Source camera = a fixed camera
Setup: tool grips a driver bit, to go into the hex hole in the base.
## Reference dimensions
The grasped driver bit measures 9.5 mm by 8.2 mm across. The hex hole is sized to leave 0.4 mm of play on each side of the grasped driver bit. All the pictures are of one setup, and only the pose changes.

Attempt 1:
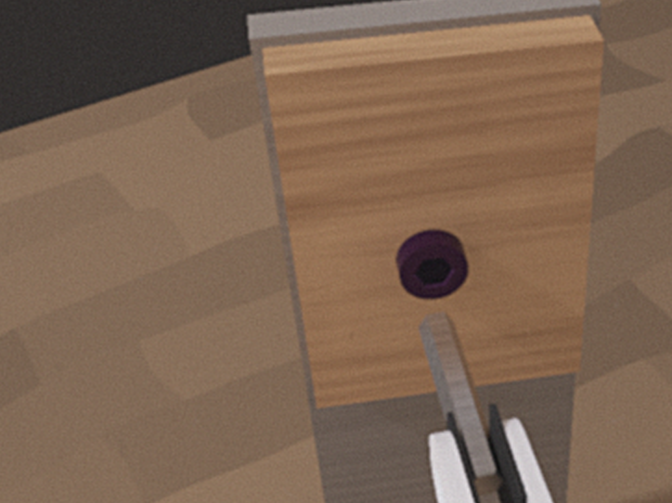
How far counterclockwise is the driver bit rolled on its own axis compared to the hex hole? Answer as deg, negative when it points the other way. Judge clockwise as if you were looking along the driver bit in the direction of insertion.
0

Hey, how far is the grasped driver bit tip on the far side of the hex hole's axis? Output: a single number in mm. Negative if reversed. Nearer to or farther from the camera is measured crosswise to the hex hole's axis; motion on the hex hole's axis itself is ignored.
0.5
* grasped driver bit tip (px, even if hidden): (435, 323)

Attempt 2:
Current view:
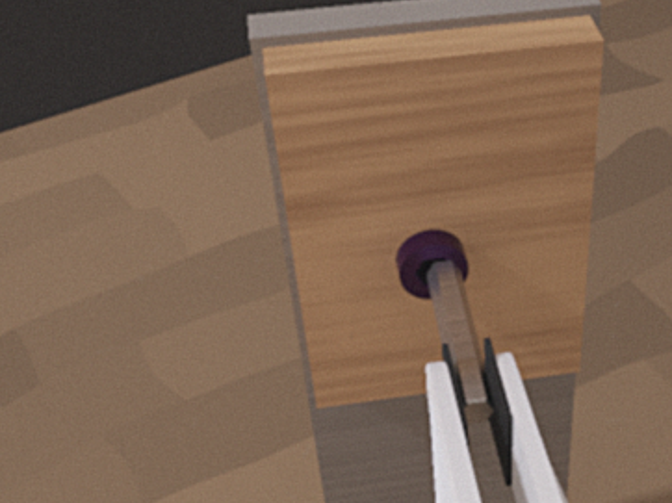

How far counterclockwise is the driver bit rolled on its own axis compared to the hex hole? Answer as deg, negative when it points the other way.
0
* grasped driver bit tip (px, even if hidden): (443, 272)

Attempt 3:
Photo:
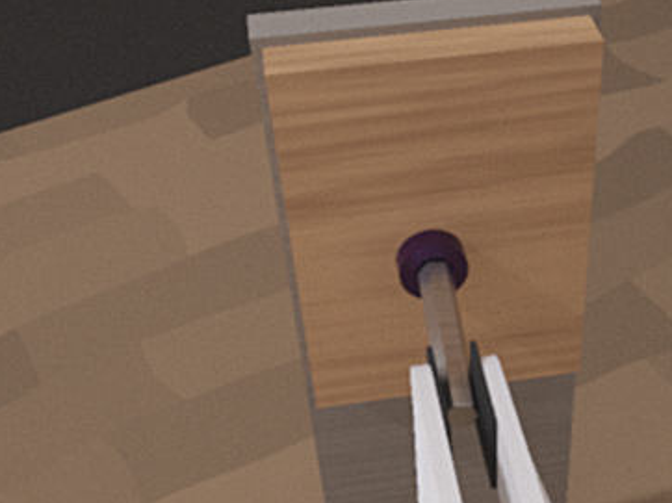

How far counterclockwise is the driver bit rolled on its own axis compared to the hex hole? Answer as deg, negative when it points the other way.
-8

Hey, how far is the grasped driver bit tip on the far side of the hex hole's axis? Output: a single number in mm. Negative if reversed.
-0.1
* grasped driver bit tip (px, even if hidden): (434, 272)

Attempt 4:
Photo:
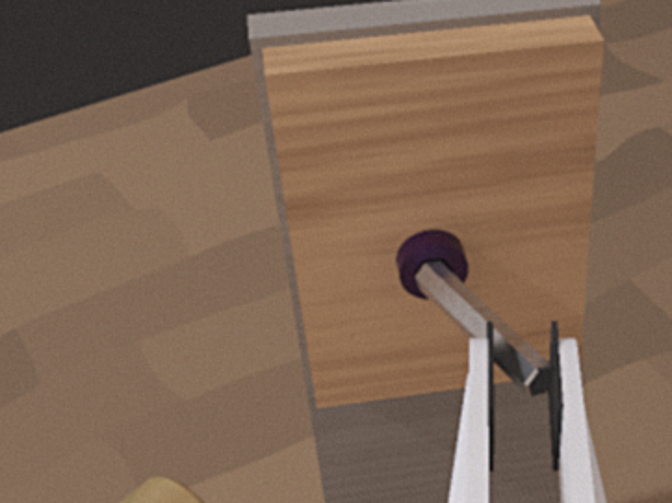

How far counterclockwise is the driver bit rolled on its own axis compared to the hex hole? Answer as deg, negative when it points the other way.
-16

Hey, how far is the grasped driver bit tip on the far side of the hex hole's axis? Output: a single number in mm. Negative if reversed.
-0.9
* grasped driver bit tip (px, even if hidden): (429, 274)

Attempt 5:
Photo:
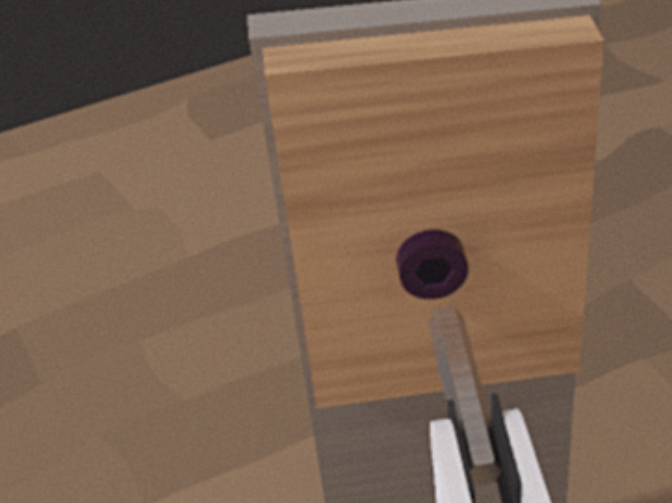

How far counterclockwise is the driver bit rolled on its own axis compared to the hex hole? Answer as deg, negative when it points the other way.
0

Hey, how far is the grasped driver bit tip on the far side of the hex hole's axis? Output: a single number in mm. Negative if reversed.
0.0
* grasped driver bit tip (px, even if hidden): (445, 317)

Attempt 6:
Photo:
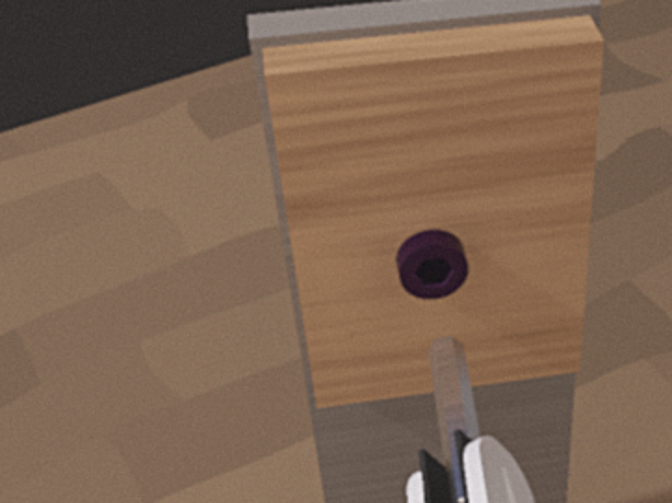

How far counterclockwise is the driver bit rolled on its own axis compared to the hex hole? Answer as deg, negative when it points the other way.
11

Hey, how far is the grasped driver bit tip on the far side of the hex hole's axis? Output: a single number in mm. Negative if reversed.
7.1
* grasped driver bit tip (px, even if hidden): (445, 346)

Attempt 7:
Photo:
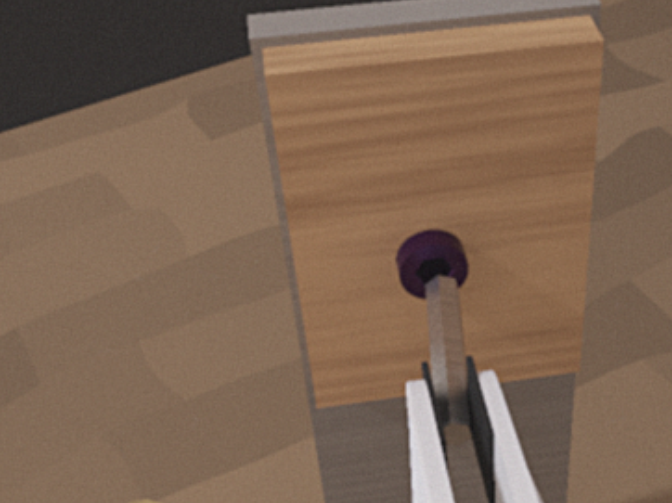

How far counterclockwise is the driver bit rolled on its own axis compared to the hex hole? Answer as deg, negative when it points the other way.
-18

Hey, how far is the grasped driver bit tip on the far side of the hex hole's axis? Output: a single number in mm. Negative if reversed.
1.2
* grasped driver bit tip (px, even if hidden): (442, 287)

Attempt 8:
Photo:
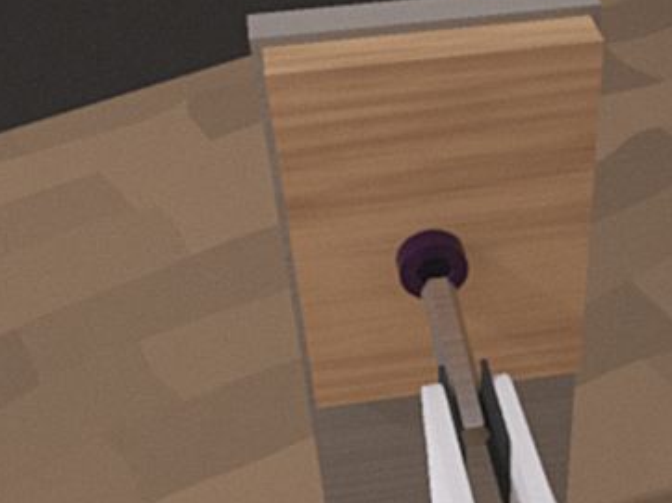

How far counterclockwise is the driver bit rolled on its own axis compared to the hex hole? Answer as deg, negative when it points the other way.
0

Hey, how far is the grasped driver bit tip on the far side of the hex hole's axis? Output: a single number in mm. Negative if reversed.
0.0
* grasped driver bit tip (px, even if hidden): (438, 288)
